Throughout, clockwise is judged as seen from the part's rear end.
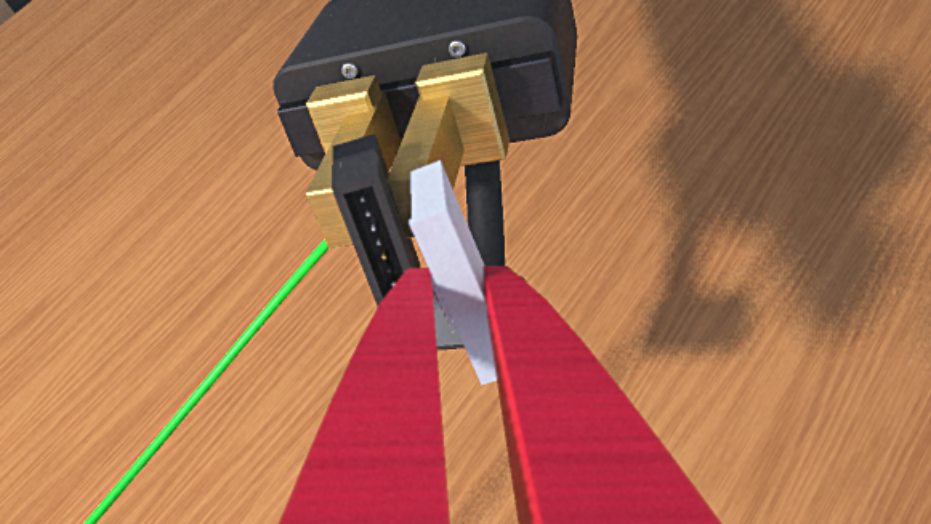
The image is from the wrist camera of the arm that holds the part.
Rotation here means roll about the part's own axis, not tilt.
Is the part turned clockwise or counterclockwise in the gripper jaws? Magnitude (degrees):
counterclockwise, 21°
